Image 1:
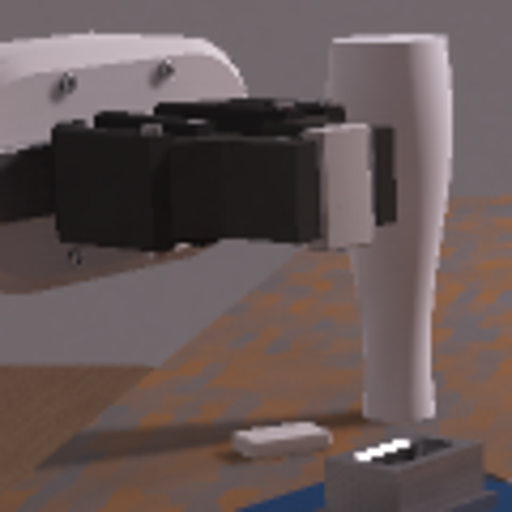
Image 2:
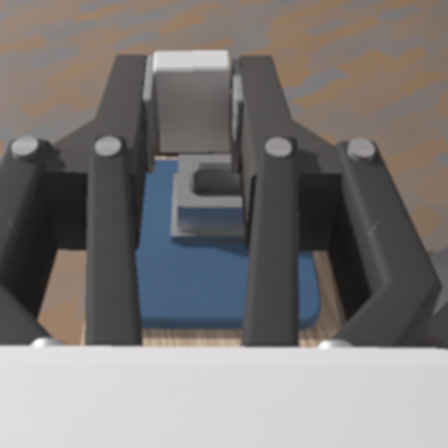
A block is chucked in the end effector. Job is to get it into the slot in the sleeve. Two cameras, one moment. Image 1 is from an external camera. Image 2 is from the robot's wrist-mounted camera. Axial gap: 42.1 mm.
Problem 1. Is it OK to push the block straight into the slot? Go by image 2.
No. Tilt the block's rear end 2° farther from the camera, pivoting on its tip. Move the block 8.9 mm right and 24.5 mm farther from the camera. Then slide it straight in.
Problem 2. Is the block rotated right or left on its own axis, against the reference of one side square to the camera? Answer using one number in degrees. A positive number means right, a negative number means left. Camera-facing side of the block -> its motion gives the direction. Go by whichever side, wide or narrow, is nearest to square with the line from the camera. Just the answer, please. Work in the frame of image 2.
-2
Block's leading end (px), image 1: [340, 247]
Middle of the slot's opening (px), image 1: [404, 450]
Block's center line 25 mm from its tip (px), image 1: [335, 138]
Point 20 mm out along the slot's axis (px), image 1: [401, 361]
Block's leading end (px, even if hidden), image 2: [195, 143]
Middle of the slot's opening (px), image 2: [226, 179]
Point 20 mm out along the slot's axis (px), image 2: [228, 134]
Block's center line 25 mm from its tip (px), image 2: [192, 67]
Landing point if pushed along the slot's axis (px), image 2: [195, 248]
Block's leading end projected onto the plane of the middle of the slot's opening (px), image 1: [346, 428]
